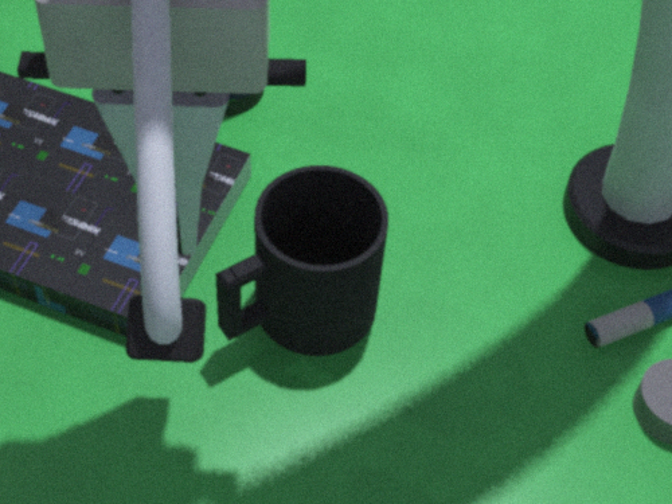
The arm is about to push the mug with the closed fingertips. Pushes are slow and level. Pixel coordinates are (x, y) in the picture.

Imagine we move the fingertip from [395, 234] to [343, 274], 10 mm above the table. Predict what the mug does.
It slides along with almost no turn.
